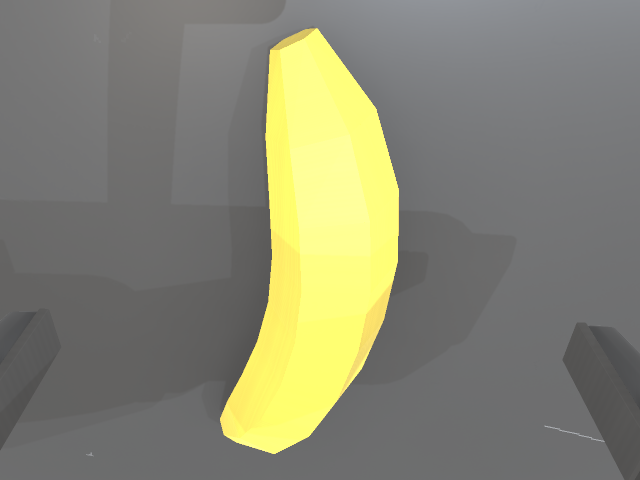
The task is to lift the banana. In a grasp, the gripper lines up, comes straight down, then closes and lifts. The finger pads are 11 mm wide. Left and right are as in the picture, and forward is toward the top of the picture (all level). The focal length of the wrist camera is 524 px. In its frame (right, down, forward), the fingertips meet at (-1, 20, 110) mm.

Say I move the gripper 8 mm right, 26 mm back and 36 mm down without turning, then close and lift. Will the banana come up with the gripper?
Yes

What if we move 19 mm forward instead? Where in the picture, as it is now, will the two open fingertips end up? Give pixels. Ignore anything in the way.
(29, 253) and (593, 268)

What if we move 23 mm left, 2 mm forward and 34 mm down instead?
(24, 234) and (434, 245)
